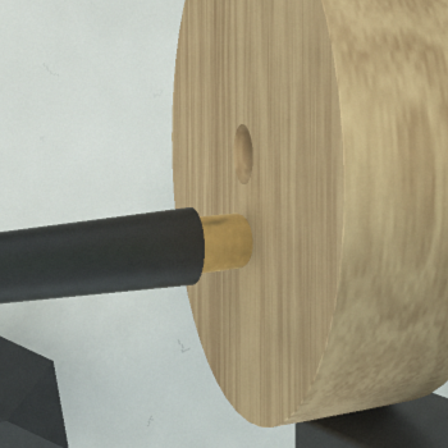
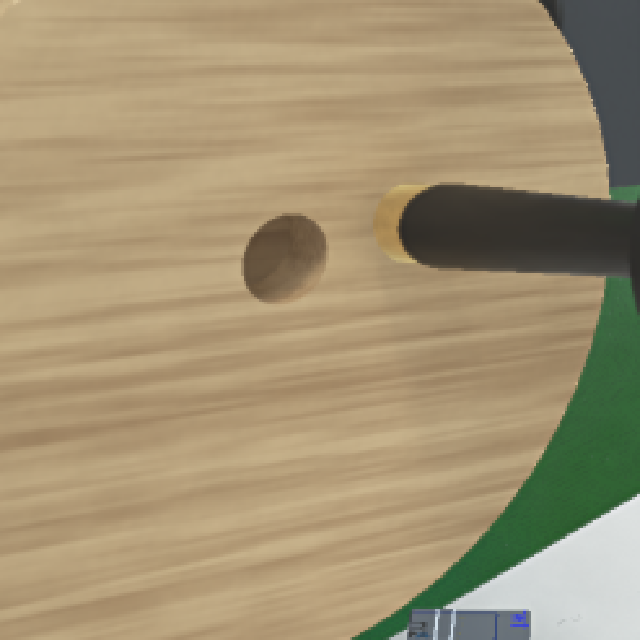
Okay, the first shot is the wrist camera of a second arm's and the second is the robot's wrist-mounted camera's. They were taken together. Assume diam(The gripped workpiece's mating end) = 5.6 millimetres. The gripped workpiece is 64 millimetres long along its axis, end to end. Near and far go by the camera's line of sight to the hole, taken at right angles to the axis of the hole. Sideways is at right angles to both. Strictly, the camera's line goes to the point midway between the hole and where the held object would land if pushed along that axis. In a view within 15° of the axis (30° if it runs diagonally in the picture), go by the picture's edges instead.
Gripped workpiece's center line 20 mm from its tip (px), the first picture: (42, 262)
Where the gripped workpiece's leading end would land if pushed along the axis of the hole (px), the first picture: (249, 239)
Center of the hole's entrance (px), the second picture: (285, 259)
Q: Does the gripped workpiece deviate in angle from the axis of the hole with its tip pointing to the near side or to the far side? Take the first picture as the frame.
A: Far side
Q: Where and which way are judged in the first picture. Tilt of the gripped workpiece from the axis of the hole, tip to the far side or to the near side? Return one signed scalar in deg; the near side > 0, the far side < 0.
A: -11
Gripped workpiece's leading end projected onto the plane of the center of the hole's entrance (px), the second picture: (399, 219)
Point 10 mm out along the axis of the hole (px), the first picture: (147, 158)
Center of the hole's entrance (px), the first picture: (243, 154)
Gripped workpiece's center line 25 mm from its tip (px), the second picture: (616, 238)
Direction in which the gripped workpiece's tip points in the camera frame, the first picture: [0.79, 0.02, 0.61]
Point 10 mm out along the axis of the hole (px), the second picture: (360, 296)
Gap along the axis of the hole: 1.1 mm
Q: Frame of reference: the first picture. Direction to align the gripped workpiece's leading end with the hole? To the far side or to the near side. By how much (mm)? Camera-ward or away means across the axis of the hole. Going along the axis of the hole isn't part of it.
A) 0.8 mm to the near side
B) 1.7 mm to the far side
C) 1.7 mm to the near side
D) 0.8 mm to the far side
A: D
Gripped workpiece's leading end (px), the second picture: (406, 222)
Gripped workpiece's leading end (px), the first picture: (239, 240)
